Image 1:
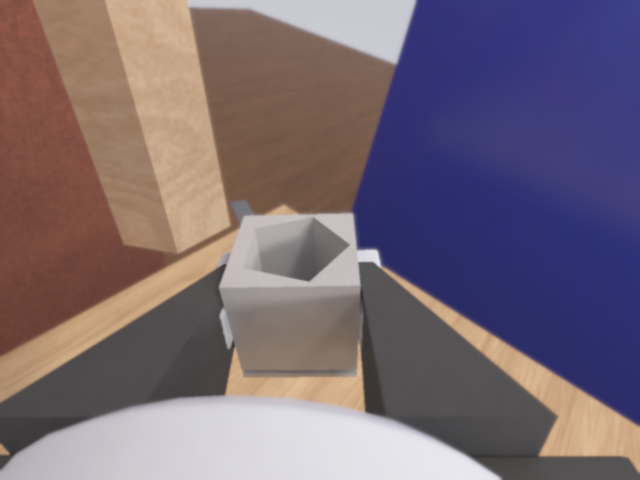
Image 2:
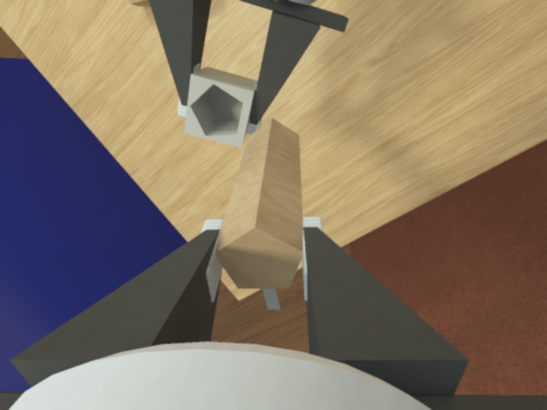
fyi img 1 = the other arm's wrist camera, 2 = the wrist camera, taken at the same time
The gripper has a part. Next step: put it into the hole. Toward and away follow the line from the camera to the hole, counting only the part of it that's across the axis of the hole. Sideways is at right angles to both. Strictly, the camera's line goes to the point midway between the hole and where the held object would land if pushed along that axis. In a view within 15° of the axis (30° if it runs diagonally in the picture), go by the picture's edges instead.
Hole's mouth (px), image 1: [294, 245]
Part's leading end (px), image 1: [179, 227]
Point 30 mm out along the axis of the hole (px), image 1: [283, 135]
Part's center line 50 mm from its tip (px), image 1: [123, 23]
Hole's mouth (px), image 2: [217, 113]
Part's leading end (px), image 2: [274, 143]
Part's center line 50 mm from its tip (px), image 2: [268, 192]
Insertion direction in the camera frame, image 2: [0.03, -0.50, 0.86]
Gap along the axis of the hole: 0.14 cm
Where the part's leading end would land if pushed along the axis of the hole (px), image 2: [274, 142]
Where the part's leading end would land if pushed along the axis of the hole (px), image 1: [180, 231]
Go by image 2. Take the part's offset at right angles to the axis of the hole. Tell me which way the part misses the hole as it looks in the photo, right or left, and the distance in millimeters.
Right, 34.2 millimeters
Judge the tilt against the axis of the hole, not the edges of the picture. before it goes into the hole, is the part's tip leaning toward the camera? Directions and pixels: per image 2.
yes
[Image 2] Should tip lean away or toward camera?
away
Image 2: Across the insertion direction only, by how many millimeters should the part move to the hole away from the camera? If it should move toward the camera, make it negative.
-3.3 mm
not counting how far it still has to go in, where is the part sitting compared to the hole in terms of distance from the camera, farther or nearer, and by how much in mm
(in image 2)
farther, 3.3 mm
